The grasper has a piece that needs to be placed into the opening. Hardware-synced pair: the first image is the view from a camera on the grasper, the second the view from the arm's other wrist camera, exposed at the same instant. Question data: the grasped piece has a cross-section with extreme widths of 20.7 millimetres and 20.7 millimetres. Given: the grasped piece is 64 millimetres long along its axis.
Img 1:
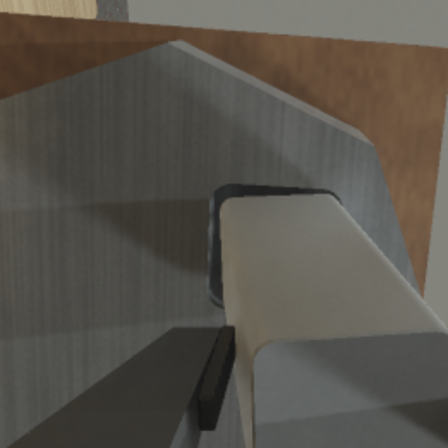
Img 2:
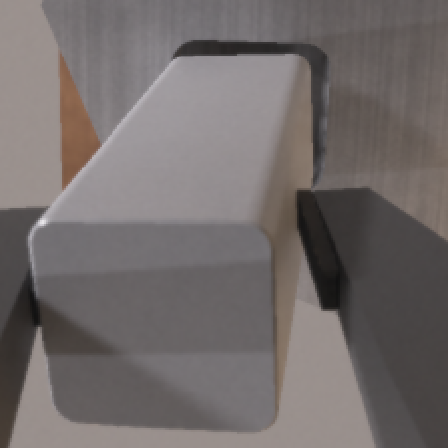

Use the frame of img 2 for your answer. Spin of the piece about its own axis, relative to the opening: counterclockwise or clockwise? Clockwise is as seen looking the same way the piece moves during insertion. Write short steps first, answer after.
Across its tip, its midline runs from (172,123) to (311,122)
Matched to the opening, that would run from (172,118) to (311,127)
So it's rolled about 4° counterclockwise
=> counterclockwise
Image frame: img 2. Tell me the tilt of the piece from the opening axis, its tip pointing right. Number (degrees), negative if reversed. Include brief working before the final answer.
Tip at (241,123)
50 mm back along its center line: (182,265)
If it were straight, that would be at (228,268)
The difference has a component of 46.7 px left
At about 10.23 px/mm, that's 46.7 / 10.23 = 4.6 mm
Its rear end leans asin(4.6 / 50) = 5° that way, so its tip points right
=> 5
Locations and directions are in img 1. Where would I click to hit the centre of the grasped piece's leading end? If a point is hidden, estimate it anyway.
(280,252)
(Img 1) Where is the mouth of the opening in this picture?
(274,250)
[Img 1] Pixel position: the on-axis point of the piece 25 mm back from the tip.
(300,300)
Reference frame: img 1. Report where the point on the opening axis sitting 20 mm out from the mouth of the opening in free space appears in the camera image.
(276,285)
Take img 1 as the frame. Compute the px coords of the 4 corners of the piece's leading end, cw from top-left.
(219,197), (338,193), (338,304), (223,311)
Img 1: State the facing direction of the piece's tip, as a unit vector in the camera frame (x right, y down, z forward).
[-0.17, -0.29, 0.94]
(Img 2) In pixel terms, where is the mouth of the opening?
(249,117)
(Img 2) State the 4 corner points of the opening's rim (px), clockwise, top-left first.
(172,38), (331,44), (322,193), (170,187)
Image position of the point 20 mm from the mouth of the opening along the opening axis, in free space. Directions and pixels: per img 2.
(246,160)
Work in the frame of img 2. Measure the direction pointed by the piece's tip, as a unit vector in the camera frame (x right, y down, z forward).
[0.18, -0.28, 0.94]
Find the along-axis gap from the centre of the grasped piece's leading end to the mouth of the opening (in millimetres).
2.2 mm
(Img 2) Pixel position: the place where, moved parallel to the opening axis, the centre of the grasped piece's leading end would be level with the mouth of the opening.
(241,118)
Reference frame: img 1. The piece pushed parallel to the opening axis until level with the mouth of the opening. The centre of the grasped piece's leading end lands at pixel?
(280,249)
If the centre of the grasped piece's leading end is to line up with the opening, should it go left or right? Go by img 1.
left
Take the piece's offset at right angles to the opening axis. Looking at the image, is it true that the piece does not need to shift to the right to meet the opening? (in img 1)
Yes
